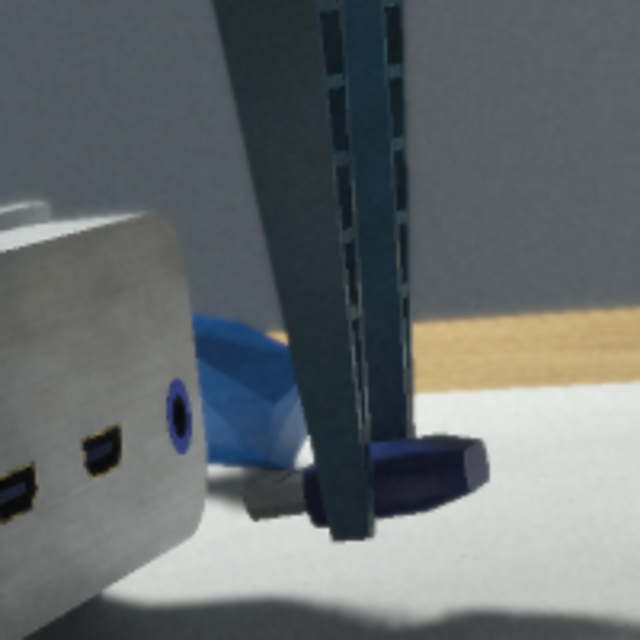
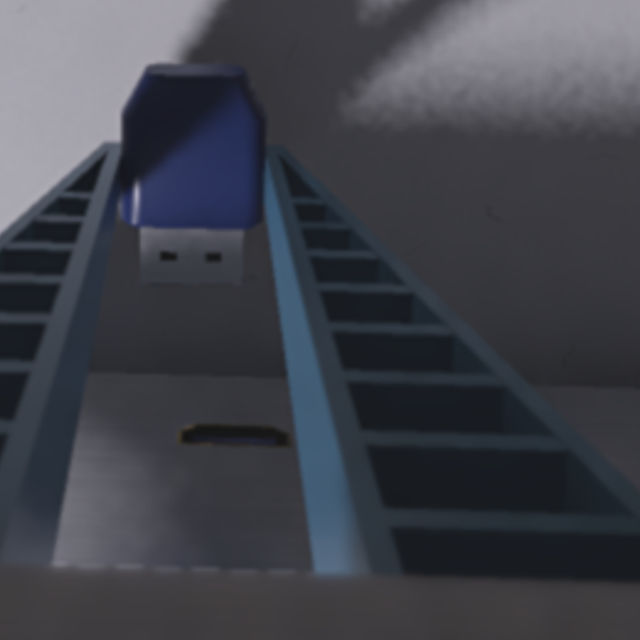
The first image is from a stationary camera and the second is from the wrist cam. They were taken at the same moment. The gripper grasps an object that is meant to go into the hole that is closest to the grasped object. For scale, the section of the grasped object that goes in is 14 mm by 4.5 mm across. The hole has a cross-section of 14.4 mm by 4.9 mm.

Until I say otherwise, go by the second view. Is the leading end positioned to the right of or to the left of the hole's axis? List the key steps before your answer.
Leading end at (190, 278), hole at (234, 435)
Gap along the axis ≈ 18.7 mm
Pushed straight in, it lands at (187, 402)
Its miss has a component of 47.3 px to the left
Scale that way ≈ 7.22 px/mm
Offset = 47.3 / 7.22 = 6.6 mm
Final answer: Left

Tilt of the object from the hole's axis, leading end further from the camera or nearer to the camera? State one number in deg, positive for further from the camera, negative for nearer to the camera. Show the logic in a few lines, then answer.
Leading end at (190, 278)
30 mm back along its center line: (194, 70)
If it were straight, that would be at (195, 67)
The difference has a component of 2.8 px nearer to the camera
At about 1.57 px/mm, that's 2.8 / 1.57 = 1.8 mm
Its tail end leans asin(1.8 / 30) = 3° that way, so its leading end points further from the camera
Final answer: 3

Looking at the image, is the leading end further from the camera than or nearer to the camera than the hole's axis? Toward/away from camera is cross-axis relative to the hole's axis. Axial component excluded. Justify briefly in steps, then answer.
The second view: leading end at (190, 278), hole at (234, 435)
The first view: leading end at (259, 498), hole at (103, 452)
Let g be the gap along the axis, d the offset away from the second view's camera, and s the offset to the right in the second view
s ≈ -6.6 mm
In the second view it looks 20.4 mm out along the axis: 0.87 g + 0.49 d + 0.01 s = 20.4
In the first view it looks 7.8 mm across the axis (down is positive): 0.99 d + 0.1 s = 7.8
Solving: g = 18.7 mm, d = 8.5 mm
Final answer: Further
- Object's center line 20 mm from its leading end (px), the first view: (402, 476)
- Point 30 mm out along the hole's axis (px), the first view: (319, 432)
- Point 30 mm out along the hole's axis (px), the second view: (241, 223)
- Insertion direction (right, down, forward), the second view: [-0.02, 0.98, 0.19]
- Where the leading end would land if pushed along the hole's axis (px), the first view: (126, 509)

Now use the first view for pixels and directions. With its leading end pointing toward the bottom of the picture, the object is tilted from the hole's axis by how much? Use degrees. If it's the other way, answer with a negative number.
3
